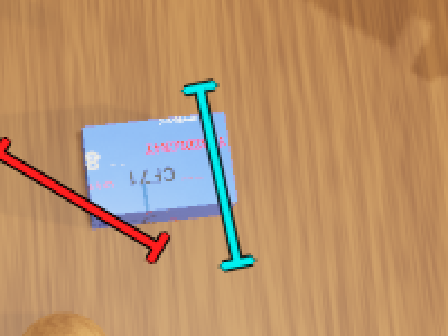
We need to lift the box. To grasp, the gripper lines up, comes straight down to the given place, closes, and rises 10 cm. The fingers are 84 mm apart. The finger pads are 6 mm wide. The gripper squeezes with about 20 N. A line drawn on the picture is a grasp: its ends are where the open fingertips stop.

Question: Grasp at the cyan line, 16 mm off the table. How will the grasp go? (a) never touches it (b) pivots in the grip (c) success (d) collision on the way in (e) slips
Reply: c
